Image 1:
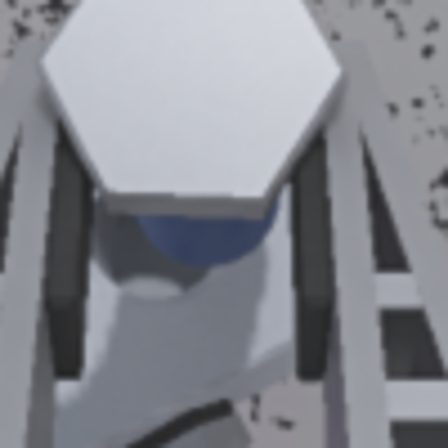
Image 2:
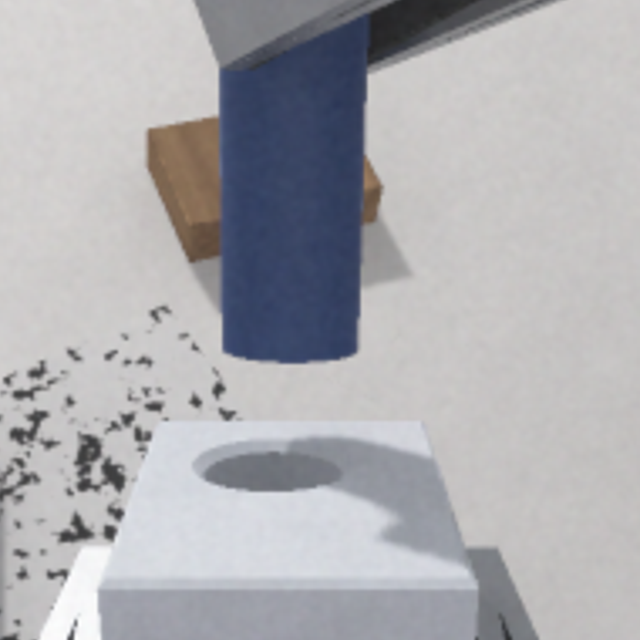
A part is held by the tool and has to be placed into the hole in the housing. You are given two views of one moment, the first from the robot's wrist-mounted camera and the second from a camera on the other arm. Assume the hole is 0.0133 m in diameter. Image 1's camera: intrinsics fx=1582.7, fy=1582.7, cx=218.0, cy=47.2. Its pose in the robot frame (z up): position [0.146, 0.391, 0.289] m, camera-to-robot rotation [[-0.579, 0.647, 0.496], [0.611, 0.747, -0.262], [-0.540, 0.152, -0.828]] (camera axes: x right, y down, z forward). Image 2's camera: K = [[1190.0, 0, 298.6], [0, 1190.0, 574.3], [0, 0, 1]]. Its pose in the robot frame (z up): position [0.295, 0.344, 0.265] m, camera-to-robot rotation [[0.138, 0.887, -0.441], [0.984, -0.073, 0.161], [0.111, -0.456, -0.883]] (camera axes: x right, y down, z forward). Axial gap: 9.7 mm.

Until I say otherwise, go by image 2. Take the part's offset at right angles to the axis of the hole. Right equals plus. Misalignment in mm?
2 mm

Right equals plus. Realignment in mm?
-2 mm

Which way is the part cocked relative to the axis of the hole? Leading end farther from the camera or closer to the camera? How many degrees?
closer, 2°

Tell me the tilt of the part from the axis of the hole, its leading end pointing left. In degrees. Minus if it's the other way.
1

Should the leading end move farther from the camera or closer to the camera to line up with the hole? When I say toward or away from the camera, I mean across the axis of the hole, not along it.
closer

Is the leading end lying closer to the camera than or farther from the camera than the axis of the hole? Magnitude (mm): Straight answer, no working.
farther, 5 mm
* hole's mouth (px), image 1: (155, 226)
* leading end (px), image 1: (207, 194)
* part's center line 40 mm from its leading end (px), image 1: (191, 68)
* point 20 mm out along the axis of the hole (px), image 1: (131, 183)
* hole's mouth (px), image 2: (273, 463)
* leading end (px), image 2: (290, 348)
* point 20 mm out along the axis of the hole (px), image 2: (271, 248)
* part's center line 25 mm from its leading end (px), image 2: (292, 65)
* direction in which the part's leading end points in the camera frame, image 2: [-0.01, 0.93, 0.38]
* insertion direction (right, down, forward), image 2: [0.00, 0.91, 0.41]
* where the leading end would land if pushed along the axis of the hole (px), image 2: (290, 445)
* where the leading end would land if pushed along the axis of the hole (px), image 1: (213, 214)

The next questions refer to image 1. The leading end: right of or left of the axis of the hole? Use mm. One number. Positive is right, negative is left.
6

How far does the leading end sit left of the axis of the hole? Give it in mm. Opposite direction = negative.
-6
